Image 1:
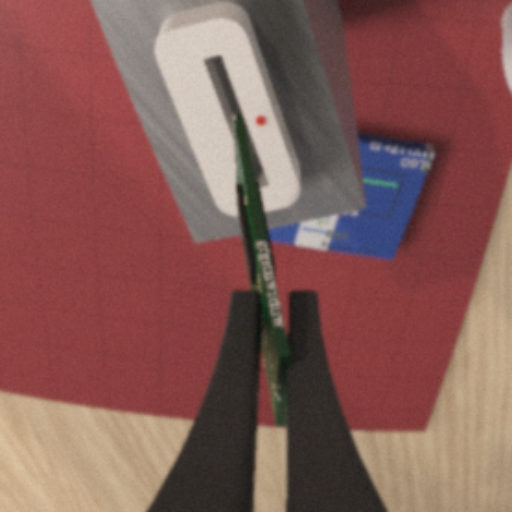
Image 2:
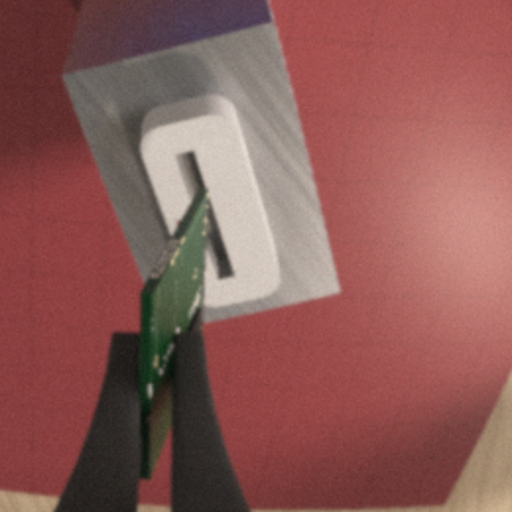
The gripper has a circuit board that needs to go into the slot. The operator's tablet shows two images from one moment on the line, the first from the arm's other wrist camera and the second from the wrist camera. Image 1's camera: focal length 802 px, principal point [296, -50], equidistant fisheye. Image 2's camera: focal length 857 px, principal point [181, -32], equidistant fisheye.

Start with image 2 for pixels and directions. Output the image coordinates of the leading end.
[201, 265]

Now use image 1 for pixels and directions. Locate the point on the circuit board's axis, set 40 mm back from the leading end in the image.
[280, 383]

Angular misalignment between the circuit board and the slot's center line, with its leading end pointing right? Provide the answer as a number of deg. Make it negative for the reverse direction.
-13

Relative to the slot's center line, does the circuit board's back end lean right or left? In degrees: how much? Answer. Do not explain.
right, 13°

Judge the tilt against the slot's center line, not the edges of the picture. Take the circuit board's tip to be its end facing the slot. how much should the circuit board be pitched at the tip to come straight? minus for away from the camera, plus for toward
-16°

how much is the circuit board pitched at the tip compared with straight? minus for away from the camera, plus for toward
+16°

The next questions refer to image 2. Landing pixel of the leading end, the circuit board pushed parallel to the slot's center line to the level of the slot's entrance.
[199, 219]

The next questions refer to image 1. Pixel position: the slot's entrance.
[237, 125]

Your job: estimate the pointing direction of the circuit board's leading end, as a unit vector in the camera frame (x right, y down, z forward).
[-0.18, -0.60, 0.78]

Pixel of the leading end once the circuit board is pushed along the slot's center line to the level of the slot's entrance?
[244, 125]

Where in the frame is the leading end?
[239, 166]

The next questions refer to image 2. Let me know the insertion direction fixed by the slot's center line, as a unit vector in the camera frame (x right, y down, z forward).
[0.00, -0.34, 0.94]

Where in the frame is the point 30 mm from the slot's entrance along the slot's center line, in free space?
[211, 335]

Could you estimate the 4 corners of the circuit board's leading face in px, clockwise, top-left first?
[199, 187], [208, 188], [202, 338], [193, 338]

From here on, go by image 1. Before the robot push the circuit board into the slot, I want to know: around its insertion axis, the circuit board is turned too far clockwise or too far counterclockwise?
Too far clockwise

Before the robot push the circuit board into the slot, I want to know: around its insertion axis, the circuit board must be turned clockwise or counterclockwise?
Counterclockwise

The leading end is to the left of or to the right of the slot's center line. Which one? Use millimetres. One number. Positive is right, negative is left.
1

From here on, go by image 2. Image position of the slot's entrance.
[206, 218]

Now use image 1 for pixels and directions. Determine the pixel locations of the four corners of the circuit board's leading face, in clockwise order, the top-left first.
[232, 113], [242, 112], [246, 212], [237, 213]

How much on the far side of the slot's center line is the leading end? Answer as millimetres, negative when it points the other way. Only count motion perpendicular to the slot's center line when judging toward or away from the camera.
0

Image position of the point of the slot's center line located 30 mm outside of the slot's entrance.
[225, 230]

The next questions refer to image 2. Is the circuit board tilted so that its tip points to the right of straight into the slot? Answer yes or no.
yes

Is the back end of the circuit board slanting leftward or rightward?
It slants leftward.
